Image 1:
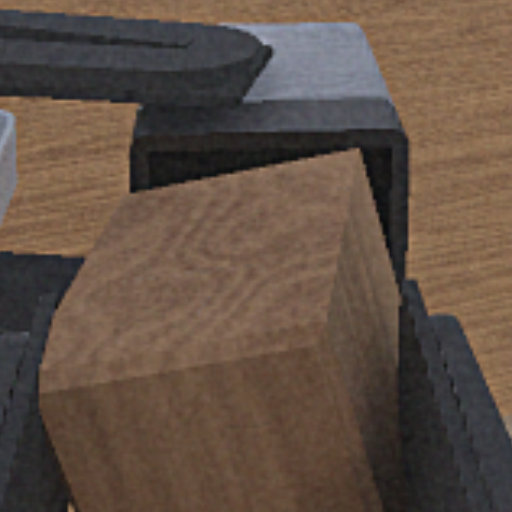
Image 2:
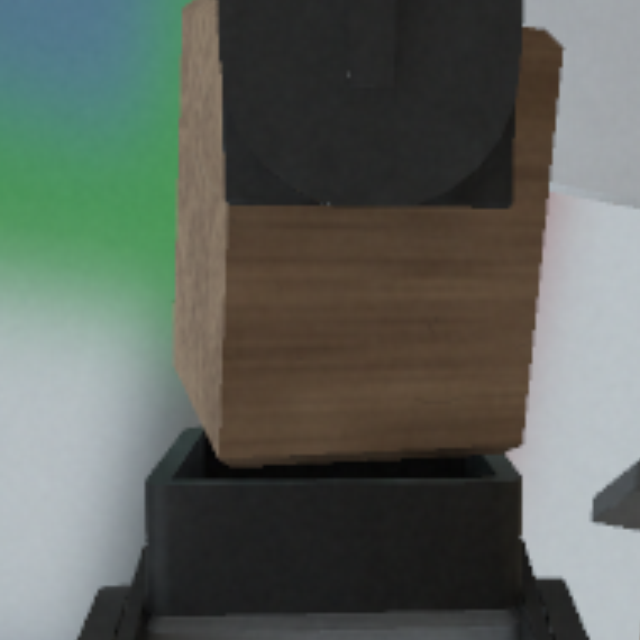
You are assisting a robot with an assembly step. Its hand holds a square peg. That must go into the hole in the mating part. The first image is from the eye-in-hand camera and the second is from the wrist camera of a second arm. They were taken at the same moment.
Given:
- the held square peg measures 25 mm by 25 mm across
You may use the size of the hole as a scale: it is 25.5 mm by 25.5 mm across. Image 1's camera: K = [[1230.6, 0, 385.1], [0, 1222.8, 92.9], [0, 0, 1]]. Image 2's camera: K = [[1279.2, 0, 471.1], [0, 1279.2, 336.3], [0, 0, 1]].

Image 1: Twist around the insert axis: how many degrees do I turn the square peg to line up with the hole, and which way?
15.0°, clockwise
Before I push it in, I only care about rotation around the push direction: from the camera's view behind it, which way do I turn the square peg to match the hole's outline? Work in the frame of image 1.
Clockwise
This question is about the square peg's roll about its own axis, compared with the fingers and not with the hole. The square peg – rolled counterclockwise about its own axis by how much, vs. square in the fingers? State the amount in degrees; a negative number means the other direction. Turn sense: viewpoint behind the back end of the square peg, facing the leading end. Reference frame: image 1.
+15.3
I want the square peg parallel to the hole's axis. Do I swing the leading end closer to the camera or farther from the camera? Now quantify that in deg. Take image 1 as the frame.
farther, 2.5°
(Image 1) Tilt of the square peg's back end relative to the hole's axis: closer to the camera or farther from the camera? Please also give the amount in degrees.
farther, 2.5°
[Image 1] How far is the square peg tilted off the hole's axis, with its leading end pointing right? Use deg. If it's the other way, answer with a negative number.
+10.7
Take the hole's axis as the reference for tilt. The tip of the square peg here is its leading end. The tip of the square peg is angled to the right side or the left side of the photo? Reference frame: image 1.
It is angled to the right side.
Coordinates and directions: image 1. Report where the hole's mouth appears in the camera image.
(272, 258)
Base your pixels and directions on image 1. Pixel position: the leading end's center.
(274, 271)
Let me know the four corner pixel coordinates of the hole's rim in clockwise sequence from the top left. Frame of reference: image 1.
(147, 151), (392, 145), (387, 356), (156, 367)
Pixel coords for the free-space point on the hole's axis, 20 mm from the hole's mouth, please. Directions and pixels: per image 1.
(281, 353)
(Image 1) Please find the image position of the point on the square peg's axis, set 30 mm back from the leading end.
(223, 452)
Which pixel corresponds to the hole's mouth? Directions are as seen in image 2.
(336, 450)
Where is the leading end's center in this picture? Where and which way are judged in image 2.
(336, 414)
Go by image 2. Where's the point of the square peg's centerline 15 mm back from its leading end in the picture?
(346, 247)
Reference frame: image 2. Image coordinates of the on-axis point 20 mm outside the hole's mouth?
(336, 223)
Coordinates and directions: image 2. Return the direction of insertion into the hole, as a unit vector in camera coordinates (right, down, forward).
[-0.01, 1.00, 0.08]
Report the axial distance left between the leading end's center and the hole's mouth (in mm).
3.2 mm
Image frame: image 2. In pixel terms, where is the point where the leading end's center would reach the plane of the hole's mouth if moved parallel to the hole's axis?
(336, 450)
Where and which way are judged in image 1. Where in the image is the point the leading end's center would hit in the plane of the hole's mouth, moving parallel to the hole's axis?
(273, 258)
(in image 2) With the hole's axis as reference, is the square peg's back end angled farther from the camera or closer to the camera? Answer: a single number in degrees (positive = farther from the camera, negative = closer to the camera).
-10.5
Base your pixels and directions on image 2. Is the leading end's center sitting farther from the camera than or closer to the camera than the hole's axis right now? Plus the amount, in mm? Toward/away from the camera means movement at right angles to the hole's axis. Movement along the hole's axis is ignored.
farther, 0.1 mm
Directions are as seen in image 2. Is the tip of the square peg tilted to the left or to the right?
The tip is tilted to the left.
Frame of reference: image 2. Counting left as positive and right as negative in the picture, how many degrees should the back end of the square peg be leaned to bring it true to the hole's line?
3.3°
